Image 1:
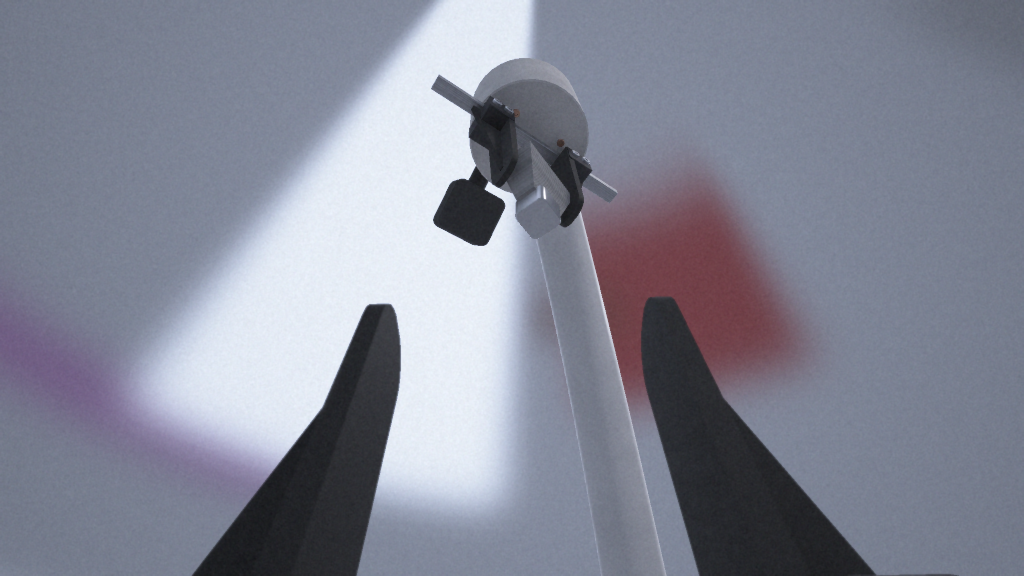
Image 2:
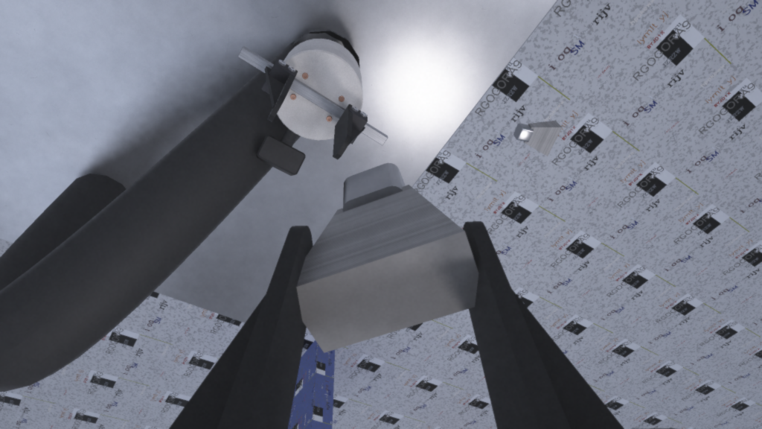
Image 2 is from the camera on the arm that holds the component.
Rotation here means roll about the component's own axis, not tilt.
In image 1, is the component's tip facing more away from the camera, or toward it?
Toward
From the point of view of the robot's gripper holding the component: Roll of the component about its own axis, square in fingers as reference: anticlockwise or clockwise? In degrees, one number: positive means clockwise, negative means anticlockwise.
-19
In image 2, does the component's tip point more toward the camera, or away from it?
Away
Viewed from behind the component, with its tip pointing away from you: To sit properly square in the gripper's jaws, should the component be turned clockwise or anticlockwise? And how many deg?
19° clockwise
